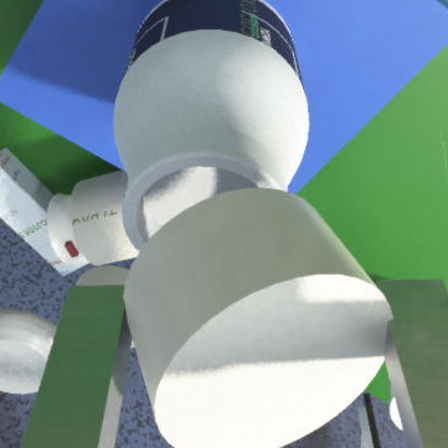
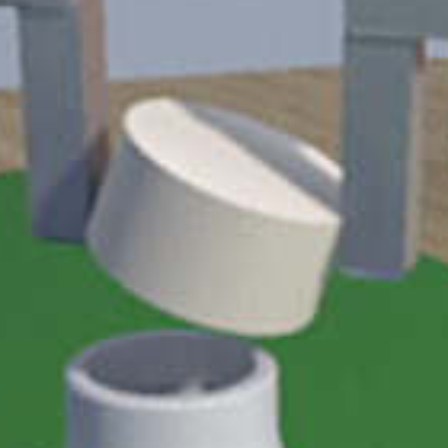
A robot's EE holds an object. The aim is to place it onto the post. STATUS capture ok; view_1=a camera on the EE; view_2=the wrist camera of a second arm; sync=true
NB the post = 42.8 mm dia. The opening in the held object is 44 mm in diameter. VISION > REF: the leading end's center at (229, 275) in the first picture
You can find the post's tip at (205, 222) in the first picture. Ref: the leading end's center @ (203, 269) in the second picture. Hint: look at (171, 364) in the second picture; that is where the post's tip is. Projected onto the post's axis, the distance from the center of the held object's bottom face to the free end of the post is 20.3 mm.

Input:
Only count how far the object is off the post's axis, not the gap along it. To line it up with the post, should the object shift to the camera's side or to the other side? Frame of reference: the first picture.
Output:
the other side
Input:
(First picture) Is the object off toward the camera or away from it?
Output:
toward
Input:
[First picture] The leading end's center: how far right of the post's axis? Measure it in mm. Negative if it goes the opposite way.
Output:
6.0
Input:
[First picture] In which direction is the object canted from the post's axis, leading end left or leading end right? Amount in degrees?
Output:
left, 21°
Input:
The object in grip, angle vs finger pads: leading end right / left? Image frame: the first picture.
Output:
left
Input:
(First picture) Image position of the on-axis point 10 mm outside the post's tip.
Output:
(203, 251)
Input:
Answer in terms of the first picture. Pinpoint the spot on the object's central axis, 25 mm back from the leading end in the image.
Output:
(279, 372)
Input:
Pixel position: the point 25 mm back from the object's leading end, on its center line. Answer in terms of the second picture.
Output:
(245, 159)
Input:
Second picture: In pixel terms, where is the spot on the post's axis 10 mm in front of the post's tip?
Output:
(170, 318)
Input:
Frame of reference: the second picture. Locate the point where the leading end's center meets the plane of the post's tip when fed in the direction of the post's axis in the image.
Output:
(204, 363)
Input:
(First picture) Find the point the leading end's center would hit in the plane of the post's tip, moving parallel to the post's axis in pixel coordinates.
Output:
(229, 213)
